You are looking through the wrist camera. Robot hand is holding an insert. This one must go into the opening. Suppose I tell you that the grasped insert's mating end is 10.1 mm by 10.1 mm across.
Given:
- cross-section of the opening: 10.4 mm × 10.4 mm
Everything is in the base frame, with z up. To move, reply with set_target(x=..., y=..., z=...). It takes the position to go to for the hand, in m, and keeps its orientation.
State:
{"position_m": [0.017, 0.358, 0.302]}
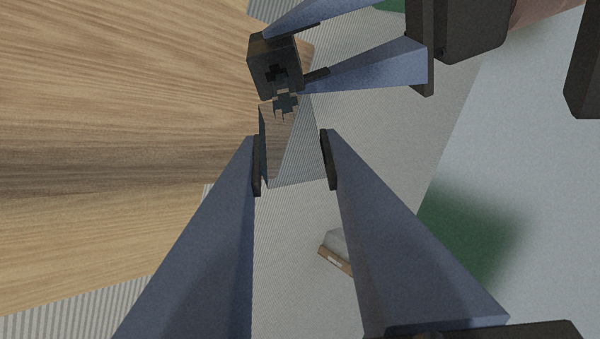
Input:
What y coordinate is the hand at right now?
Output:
0.358
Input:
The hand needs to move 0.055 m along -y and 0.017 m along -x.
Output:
set_target(x=0.000, y=0.303, z=0.302)
